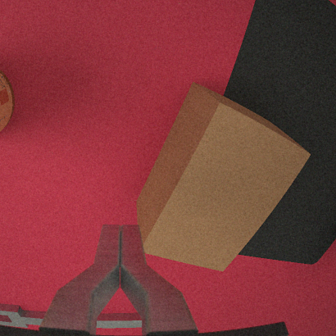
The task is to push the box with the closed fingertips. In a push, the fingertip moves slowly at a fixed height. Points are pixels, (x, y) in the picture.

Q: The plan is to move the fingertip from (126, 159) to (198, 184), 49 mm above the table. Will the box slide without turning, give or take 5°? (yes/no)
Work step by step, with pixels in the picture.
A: In the picture, it goes mostly right.
The center of mass is at (212, 181). Projected to the push's height, it's at (219, 193).
The push's line passes through the center of mass.
Pushing right, through the center of mass, slides it with almost no turn.
Answer: yes
